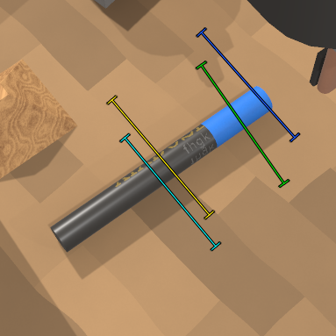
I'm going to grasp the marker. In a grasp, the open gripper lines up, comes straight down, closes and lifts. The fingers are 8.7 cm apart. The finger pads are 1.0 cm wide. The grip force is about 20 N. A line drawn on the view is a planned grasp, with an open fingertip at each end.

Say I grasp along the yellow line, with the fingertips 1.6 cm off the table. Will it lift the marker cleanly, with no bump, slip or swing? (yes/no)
no
